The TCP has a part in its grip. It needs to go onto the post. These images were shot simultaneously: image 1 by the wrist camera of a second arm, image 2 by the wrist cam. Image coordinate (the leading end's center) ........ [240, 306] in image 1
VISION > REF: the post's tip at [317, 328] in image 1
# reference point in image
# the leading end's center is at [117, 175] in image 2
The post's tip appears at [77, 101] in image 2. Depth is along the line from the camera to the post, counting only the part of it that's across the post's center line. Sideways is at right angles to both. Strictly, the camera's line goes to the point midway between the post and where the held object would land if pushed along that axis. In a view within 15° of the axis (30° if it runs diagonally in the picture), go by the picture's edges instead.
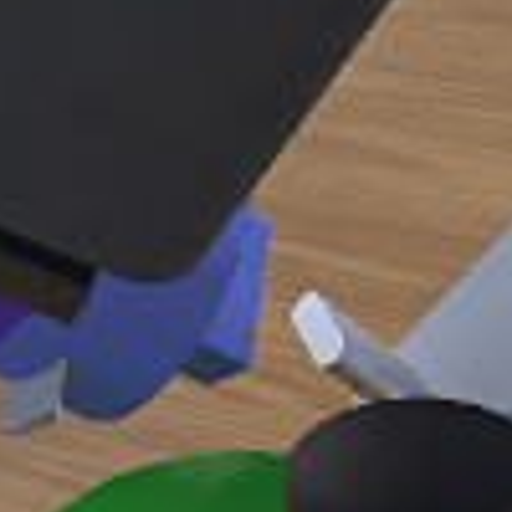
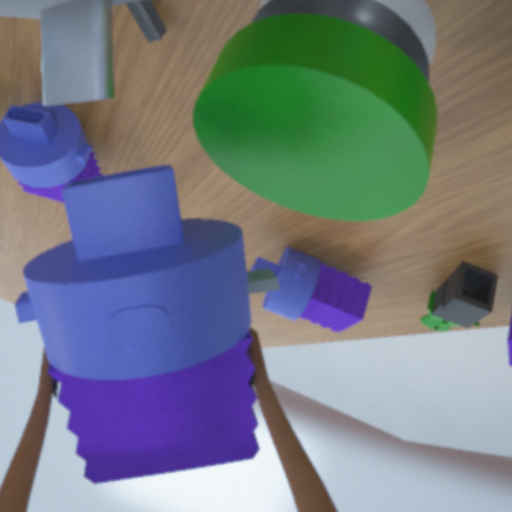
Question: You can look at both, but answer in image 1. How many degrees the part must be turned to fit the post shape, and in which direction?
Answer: 38° counterclockwise
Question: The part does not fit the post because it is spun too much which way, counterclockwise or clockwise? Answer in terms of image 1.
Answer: clockwise
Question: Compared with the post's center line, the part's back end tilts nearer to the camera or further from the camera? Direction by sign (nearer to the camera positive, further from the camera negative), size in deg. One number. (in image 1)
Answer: 4
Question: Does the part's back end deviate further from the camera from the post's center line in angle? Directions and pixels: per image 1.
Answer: no
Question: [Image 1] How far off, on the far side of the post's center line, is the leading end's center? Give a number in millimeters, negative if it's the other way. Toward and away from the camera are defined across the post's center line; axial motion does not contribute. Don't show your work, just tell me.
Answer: -7.9
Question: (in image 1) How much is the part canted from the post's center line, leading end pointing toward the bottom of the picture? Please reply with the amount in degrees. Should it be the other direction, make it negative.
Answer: -6
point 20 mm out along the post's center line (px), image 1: [224, 257]
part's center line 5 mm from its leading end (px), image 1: [214, 291]
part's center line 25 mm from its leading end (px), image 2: [137, 279]
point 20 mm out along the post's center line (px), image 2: [82, 187]
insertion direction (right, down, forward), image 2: [-0.02, -0.89, -0.46]
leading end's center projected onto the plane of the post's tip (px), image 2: [114, 98]
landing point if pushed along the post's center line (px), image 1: [321, 366]
